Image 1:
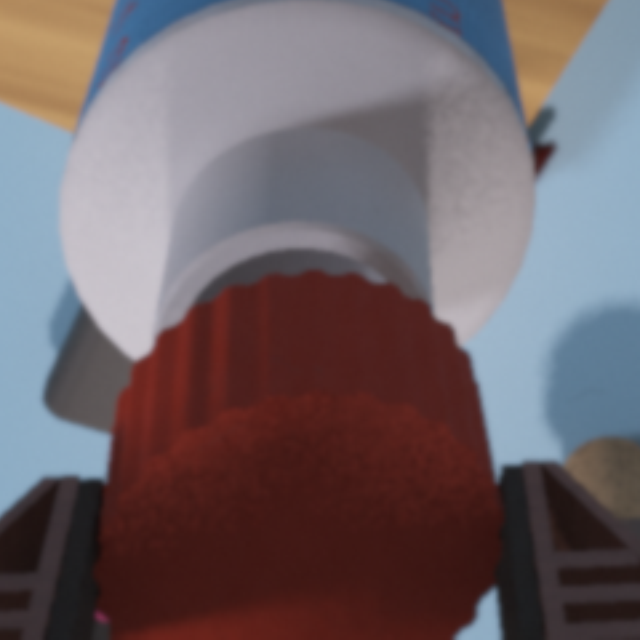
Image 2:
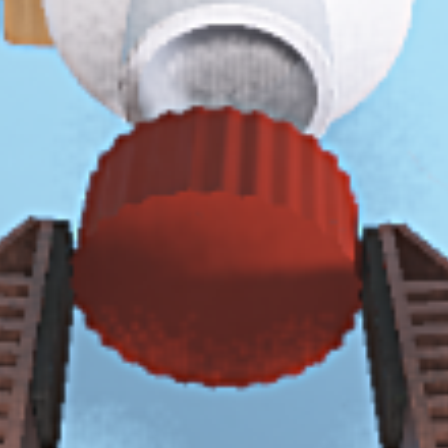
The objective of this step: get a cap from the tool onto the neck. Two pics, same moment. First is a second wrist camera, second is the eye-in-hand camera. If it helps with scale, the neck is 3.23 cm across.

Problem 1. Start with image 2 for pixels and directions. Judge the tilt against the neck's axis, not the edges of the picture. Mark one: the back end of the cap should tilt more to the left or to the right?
right
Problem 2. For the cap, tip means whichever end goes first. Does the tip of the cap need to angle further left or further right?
Further left
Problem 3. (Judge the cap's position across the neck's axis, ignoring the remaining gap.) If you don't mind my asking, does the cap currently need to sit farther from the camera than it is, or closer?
closer
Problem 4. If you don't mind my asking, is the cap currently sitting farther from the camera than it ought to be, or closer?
farther
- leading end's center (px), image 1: [300, 425]
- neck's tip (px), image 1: [295, 347]
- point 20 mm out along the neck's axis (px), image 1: [288, 480]
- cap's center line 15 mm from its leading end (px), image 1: [303, 543]
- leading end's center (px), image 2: [221, 210]
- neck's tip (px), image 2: [228, 97]
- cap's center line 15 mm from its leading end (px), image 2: [216, 285]
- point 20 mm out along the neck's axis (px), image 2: [229, 184]
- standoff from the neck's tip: 19.0 mm
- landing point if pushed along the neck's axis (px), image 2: [221, 127]
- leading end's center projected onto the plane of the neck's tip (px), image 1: [305, 303]
